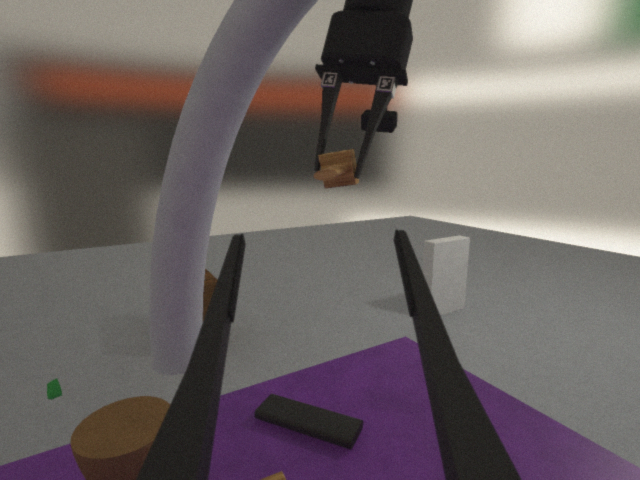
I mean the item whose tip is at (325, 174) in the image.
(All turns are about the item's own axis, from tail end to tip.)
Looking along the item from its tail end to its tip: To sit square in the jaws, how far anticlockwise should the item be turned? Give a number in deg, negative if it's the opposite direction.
+16.2

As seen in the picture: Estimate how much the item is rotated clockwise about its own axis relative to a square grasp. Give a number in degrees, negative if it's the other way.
-16.2

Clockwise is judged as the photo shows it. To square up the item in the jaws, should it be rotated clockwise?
yes

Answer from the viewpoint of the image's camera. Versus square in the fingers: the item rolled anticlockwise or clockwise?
anticlockwise
